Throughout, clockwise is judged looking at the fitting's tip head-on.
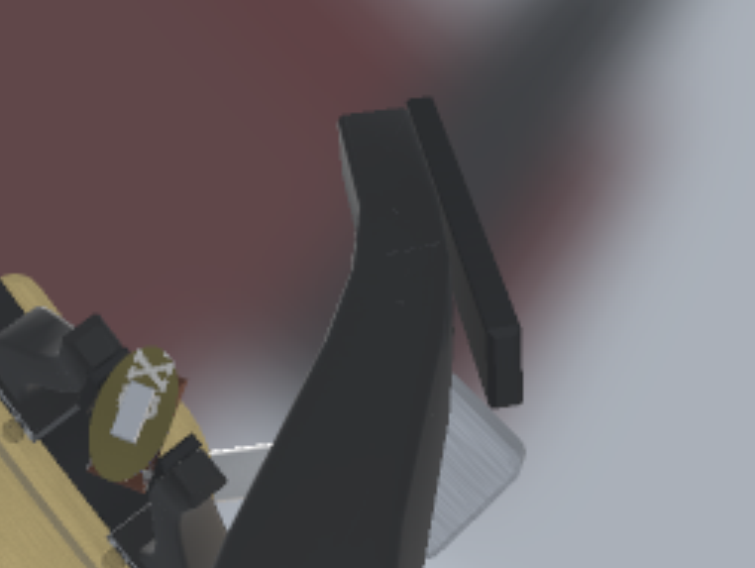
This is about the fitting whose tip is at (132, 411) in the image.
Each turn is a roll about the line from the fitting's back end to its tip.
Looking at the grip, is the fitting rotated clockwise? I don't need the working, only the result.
no
